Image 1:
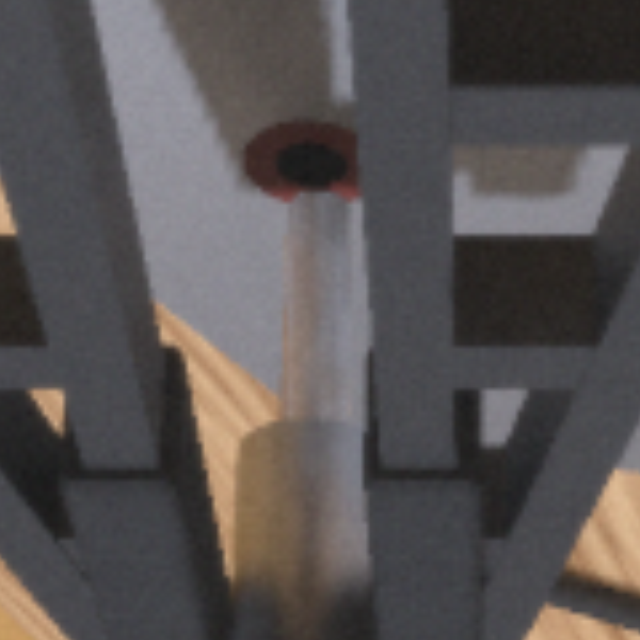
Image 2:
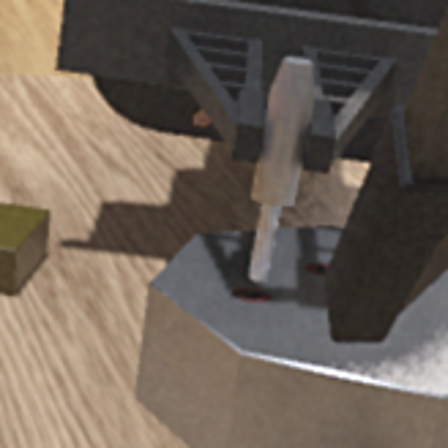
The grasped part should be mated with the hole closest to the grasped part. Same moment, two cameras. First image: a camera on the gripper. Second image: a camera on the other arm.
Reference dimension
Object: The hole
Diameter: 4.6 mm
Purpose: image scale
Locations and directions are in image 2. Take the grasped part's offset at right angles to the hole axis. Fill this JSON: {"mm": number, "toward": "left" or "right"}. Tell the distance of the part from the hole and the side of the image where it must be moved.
{"mm": 1, "toward": "left"}
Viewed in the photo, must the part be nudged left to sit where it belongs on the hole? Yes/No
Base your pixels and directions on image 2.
Yes
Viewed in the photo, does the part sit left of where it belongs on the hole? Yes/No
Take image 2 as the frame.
No
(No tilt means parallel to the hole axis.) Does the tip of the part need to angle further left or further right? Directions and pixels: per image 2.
Further right
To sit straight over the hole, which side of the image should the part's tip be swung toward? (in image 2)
Right
